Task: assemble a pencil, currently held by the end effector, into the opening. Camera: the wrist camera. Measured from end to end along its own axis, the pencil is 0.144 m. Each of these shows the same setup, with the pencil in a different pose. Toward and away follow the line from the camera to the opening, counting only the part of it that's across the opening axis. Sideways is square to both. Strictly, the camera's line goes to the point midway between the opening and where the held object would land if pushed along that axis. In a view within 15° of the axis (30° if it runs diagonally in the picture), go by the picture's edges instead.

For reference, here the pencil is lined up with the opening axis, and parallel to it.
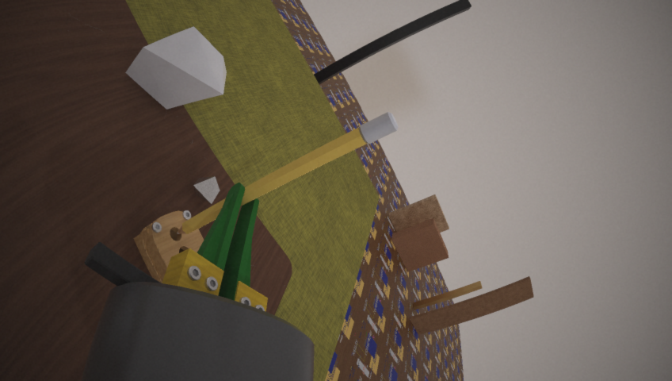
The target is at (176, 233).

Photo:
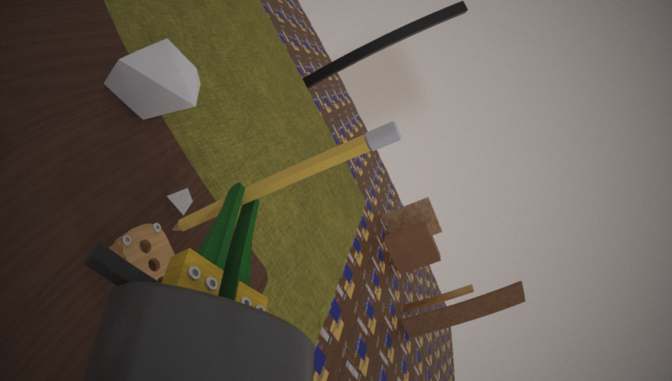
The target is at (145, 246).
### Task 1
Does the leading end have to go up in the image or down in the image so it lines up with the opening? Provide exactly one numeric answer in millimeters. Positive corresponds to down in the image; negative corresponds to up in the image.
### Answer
0.9

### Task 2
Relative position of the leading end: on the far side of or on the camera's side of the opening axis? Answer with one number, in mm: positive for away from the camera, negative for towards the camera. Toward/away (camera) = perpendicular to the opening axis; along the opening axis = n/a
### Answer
9.7
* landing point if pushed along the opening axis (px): (155, 239)

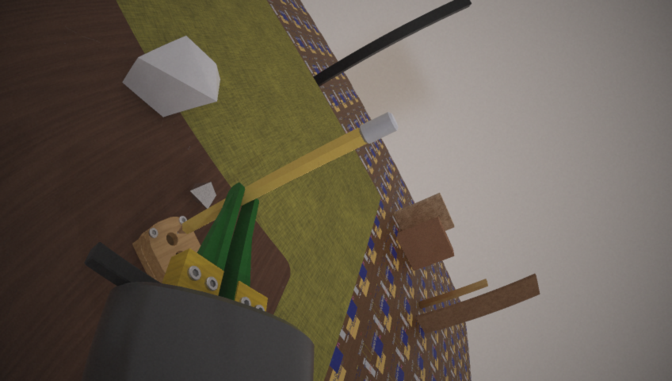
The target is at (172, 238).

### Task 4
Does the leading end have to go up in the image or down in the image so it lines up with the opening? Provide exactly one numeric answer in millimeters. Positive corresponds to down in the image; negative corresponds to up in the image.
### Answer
1.5

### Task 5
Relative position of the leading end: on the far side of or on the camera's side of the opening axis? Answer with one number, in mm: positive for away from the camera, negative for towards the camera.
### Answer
-1.3
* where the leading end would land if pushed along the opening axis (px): (169, 237)

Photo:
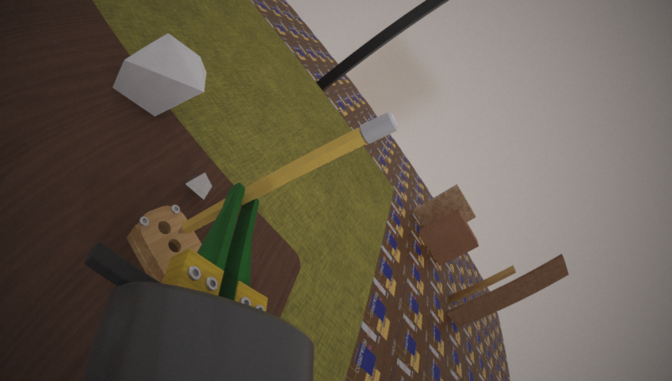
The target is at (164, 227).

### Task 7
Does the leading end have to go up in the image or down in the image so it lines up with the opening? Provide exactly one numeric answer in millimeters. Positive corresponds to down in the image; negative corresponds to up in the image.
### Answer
-8.4

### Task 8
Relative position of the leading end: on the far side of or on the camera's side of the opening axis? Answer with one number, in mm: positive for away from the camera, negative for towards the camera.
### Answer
0.5
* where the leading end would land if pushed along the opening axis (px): (174, 236)

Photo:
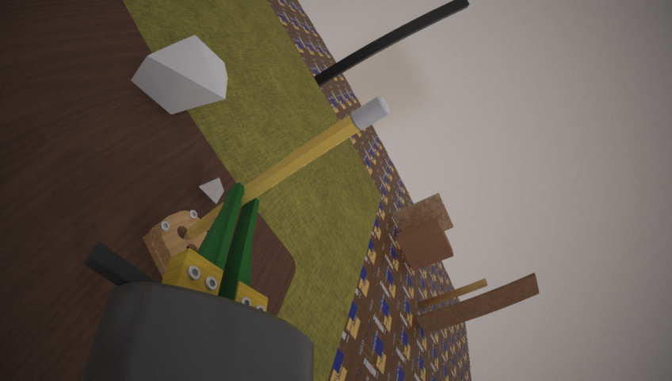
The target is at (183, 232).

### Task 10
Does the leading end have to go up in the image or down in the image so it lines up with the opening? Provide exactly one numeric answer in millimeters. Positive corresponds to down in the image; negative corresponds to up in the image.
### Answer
-4.4

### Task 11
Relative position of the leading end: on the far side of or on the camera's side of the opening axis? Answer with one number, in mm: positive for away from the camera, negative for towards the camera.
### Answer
-8.3
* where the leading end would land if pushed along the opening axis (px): (178, 243)

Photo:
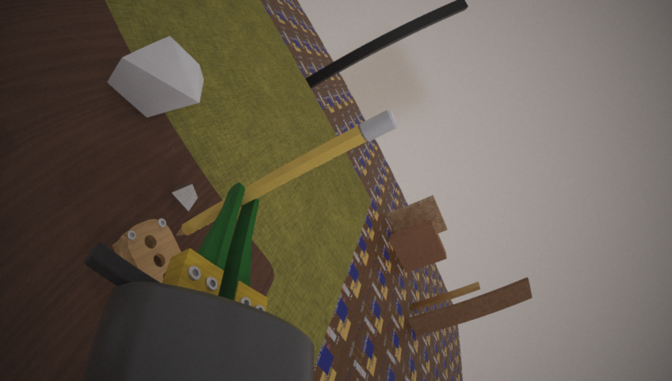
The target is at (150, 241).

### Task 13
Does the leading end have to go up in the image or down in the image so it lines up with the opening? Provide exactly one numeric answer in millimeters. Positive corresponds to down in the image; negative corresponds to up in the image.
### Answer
-4.7

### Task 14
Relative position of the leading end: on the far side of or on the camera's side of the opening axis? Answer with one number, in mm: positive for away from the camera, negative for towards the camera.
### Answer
8.1
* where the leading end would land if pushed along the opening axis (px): (162, 242)

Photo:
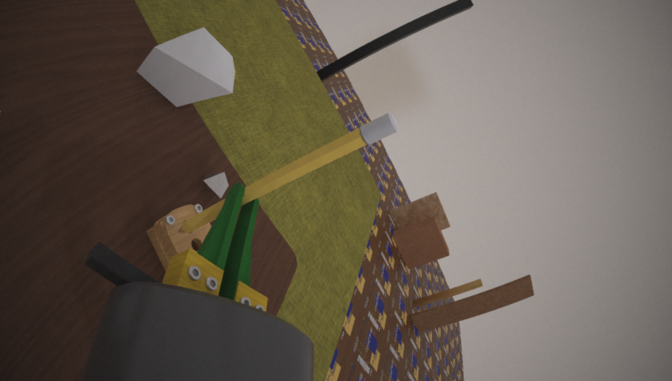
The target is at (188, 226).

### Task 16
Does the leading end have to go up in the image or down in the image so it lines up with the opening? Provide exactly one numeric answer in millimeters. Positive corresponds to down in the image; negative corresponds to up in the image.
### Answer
0.0

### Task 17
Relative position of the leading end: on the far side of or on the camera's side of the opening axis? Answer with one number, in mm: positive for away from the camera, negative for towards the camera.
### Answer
-11.5
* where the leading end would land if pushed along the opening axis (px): (176, 233)

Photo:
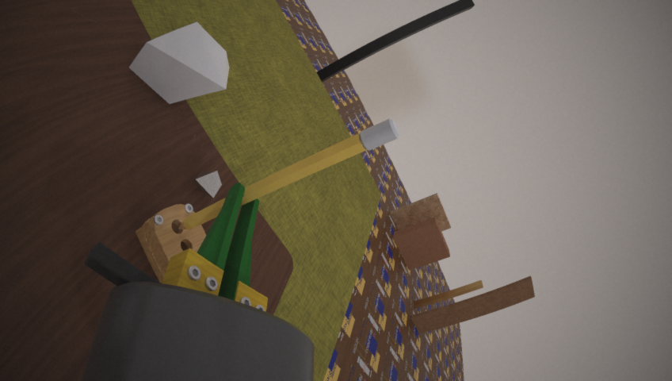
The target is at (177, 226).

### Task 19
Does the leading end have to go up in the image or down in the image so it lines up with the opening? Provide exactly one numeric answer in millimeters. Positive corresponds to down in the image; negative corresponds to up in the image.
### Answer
-1.3

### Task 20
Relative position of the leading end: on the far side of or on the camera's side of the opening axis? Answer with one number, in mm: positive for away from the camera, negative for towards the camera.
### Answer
0.3
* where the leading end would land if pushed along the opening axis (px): (179, 228)
